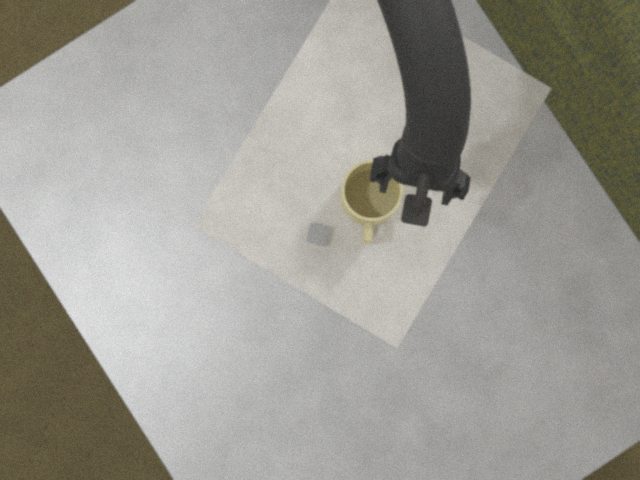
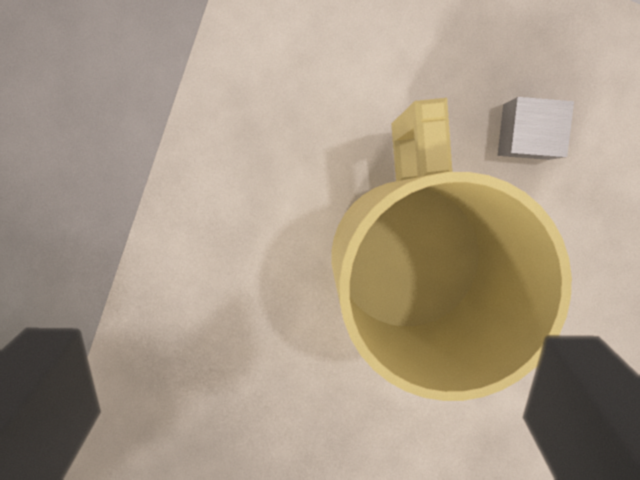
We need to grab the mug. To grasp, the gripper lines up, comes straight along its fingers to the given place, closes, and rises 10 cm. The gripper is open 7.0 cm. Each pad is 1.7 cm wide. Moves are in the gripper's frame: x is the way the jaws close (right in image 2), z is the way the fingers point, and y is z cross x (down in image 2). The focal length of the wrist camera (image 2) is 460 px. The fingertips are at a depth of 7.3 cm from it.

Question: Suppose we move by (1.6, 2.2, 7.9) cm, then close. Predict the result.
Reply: The fingers miss it, and close on air.

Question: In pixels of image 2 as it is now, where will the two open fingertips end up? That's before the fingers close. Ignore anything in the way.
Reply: (258, 262) and (467, 266)
